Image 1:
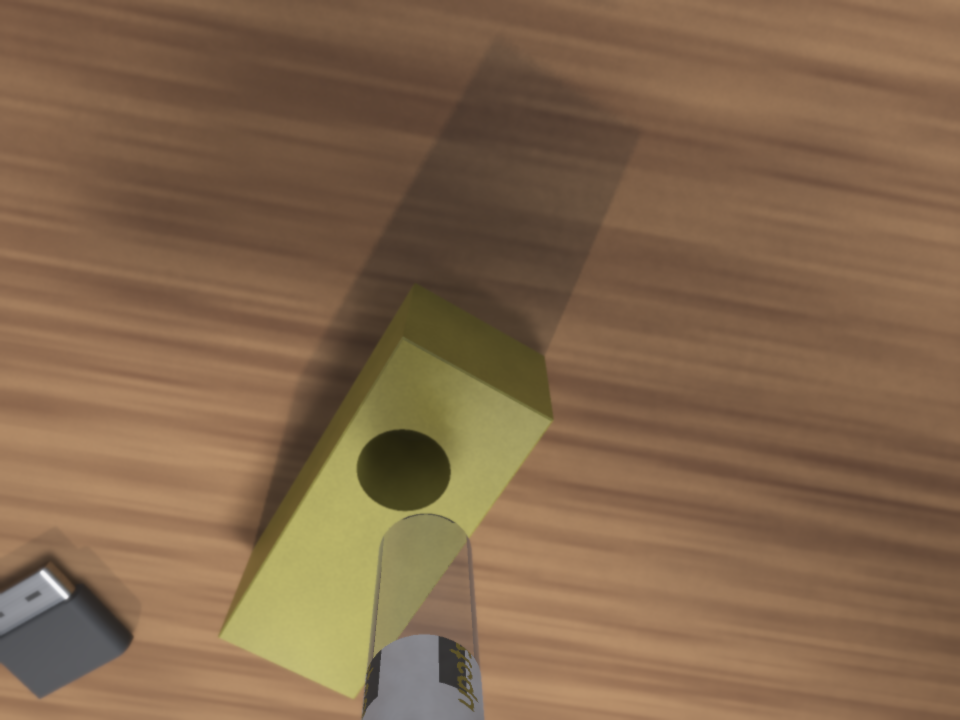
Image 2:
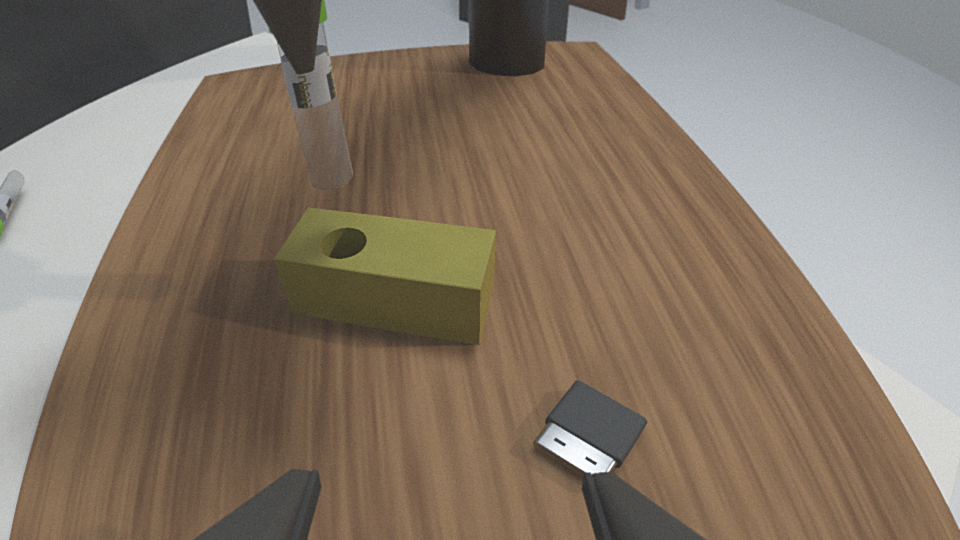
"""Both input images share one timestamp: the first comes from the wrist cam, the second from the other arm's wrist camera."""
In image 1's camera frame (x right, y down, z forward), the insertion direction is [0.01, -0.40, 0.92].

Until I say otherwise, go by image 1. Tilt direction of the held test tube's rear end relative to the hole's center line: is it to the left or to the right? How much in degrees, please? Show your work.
Tip at (425, 551)
30 mm back along its center line: (423, 659)
If it were straight, that would be at (413, 666)
The difference has a component of 9.4 px to the right
At about 6.56 px/mm, that's 9.4 / 6.56 = 1.4 mm
Its rear end leans asin(1.4 / 30) = 3° that way, so its tip points to the left
=> right, 3°

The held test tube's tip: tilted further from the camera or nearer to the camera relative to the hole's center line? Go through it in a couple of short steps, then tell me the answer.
If it were straight, the held test tube would be seen about 35° from end-on
It's seen about 32° from end-on
Its rear end leans 35 - 32 = 3° nearer to the camera, so its tip points further from the camera
=> further

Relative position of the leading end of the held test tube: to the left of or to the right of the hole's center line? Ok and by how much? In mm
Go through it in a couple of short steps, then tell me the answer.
Tip at (425, 551), hole at (403, 471)
Gap along the axis ≈ 27.4 mm
Pushed straight in, it lands at (433, 474)
Its miss has a component of 30.2 px to the right
Scale that way ≈ 4.77 px/mm
Offset = 30.2 / 4.77 = 6.3 mm
=> right, 6.3 mm
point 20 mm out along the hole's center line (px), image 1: (394, 524)
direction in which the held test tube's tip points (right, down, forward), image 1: [-0.05, -0.35, 0.93]
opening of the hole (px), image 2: (343, 242)
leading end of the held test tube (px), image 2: (332, 179)
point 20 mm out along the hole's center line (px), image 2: (335, 204)
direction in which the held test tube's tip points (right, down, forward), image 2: [0.05, 0.75, 0.66]
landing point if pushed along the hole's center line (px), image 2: (343, 233)

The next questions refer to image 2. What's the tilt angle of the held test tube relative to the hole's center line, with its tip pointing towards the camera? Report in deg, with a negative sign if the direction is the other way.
3

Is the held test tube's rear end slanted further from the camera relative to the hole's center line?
yes

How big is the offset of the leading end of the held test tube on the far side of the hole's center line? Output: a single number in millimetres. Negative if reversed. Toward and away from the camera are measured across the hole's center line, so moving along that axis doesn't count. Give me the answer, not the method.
6.3

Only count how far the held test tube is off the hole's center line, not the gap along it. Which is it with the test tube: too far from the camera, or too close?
Too far from the camera, 6.3 mm.
